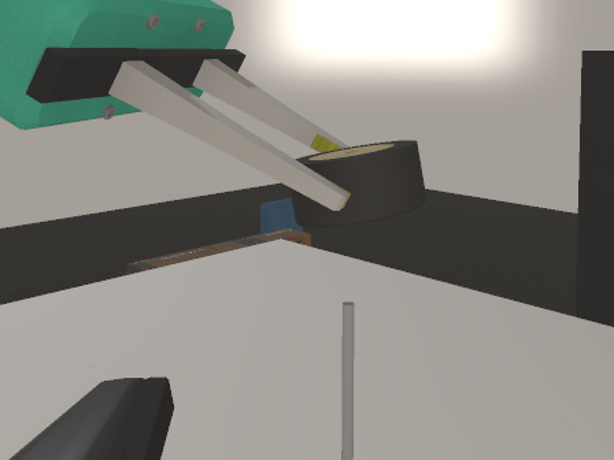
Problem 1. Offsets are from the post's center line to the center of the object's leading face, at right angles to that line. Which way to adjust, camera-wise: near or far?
Near.

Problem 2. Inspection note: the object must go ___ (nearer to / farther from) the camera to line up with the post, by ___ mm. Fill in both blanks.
Nearer to, 5 mm

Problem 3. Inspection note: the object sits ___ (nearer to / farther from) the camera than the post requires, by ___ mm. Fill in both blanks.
Farther from, 5 mm

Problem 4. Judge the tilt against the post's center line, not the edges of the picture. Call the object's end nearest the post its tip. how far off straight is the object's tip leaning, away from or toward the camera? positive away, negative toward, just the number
-3°

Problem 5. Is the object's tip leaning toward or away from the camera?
It's leaning toward the camera.

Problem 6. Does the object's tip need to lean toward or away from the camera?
It needs to lean away from the camera.

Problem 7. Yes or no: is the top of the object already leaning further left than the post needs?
yes

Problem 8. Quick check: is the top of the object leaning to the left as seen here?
Yes.

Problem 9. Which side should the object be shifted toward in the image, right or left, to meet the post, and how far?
Left, 4 mm

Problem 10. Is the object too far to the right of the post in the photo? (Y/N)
Y
